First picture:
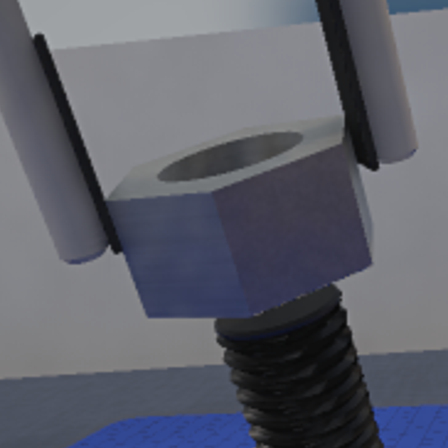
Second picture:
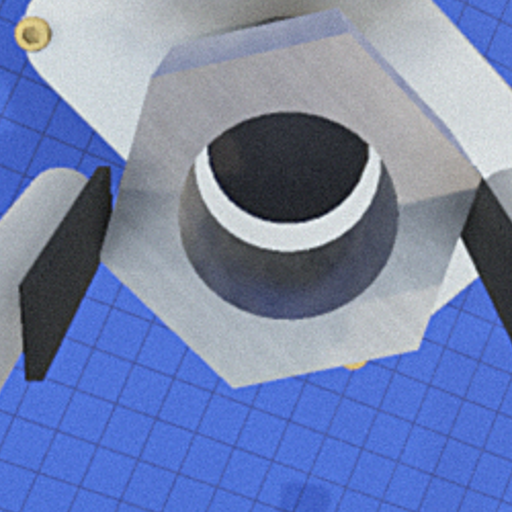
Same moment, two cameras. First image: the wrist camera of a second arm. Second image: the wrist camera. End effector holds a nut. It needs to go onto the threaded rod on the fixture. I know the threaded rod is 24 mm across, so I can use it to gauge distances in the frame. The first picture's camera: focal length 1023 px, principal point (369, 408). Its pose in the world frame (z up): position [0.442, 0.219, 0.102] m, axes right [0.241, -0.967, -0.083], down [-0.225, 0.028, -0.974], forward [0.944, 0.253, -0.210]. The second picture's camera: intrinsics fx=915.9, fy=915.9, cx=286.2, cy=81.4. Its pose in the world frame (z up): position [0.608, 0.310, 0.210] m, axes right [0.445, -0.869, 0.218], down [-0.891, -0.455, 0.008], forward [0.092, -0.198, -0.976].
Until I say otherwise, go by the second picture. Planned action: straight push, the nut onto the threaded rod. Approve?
Yes. It's lined up and straight, so guide it straight on.
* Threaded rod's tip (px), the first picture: (275, 304)
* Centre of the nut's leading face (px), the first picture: (265, 270)
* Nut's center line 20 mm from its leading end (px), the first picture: (230, 158)
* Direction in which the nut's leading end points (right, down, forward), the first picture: [0.24, 0.87, 0.44]
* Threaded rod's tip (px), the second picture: (287, 149)
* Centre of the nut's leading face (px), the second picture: (287, 164)
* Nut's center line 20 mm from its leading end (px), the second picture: (288, 217)
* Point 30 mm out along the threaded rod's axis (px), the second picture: (288, 228)
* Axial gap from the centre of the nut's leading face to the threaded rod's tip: 6.5 mm
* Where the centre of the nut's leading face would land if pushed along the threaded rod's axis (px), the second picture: (287, 150)
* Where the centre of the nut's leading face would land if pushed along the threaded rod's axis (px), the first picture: (275, 304)
